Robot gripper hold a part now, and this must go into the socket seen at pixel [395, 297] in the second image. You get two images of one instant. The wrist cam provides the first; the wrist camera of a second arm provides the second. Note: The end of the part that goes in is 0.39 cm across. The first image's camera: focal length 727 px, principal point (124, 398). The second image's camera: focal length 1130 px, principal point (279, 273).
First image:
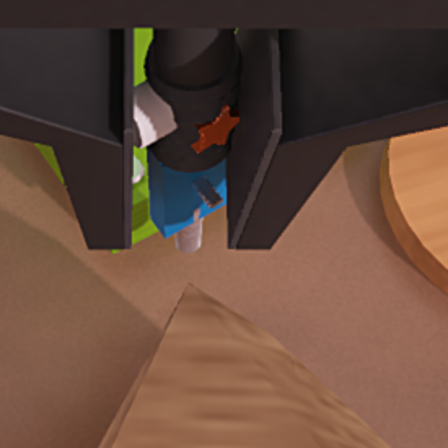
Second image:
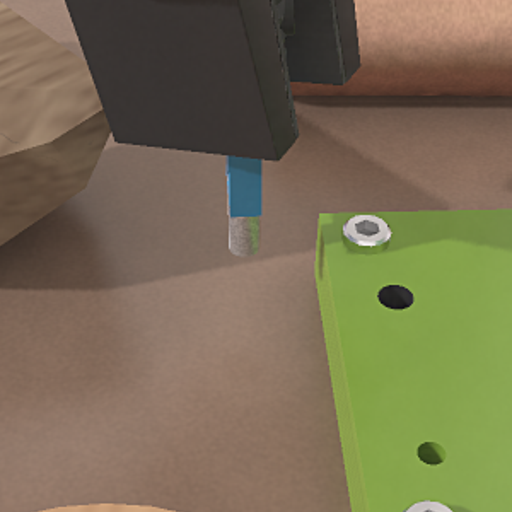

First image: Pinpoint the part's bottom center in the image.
(187, 242)

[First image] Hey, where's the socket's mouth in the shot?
(175, 138)

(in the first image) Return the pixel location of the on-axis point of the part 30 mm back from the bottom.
(191, 99)

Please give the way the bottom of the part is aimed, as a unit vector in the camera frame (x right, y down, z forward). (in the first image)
[0.07, 0.32, 0.94]

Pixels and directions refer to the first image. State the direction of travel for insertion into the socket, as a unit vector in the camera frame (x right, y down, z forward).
[0.00, 0.39, 0.92]

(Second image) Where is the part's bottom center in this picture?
(244, 248)

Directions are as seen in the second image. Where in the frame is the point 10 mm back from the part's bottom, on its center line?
(243, 181)

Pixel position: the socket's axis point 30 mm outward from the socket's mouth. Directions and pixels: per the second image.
(426, 86)

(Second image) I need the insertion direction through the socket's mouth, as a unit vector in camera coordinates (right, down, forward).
[-0.04, 0.74, 0.67]

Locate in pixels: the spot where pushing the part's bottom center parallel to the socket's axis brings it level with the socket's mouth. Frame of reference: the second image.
(244, 250)

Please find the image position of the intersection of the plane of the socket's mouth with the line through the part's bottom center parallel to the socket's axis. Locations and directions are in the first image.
(187, 243)

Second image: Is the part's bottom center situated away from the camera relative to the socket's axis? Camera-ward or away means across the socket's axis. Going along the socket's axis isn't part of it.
yes

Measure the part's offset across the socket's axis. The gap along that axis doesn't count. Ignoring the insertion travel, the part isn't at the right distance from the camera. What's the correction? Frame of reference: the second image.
Bring it closer to the camera.

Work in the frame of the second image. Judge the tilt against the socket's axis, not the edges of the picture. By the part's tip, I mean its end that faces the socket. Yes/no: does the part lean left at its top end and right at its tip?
yes

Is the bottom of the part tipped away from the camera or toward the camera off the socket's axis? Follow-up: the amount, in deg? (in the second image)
toward, 5°

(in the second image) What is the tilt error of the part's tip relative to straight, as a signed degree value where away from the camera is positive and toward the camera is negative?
-5°
